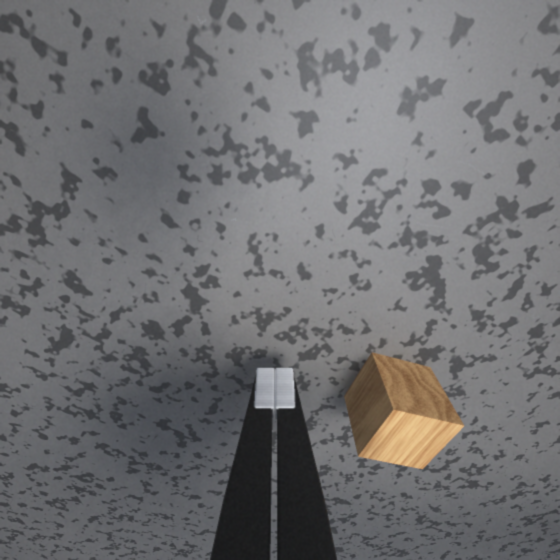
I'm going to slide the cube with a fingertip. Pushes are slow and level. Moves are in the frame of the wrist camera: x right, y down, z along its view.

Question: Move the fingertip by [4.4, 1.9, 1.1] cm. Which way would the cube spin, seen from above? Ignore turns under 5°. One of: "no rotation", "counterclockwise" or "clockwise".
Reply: counterclockwise

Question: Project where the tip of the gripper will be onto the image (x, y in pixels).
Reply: [365, 404]

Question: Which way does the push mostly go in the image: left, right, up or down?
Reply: right

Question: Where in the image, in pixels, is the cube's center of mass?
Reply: [396, 409]

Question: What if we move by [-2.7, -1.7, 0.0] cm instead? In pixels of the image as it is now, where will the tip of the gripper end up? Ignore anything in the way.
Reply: [214, 335]
